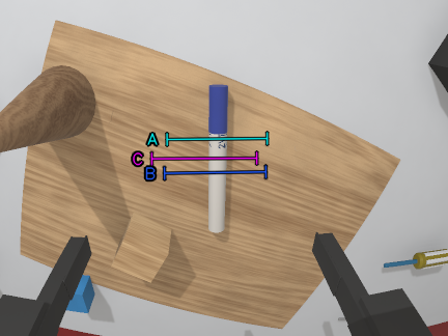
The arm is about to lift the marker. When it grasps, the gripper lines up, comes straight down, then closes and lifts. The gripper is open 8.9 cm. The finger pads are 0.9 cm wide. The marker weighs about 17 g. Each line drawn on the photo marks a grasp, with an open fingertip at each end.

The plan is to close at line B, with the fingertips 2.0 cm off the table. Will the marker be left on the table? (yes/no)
yes
